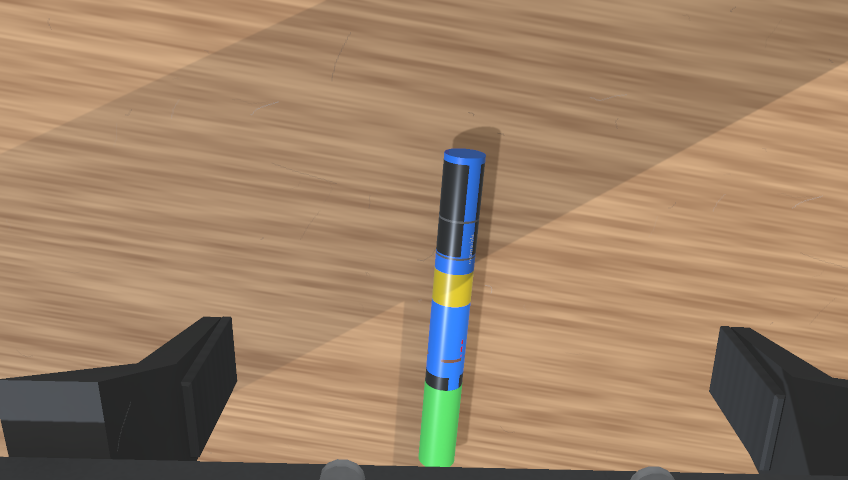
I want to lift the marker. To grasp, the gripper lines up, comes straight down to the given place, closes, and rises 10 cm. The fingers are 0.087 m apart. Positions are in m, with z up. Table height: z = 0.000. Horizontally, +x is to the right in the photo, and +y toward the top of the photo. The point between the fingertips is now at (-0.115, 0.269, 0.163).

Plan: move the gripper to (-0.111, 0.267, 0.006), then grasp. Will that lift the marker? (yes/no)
yes

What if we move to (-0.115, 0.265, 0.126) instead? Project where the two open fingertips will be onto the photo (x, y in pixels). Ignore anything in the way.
(278, 287) and (655, 295)
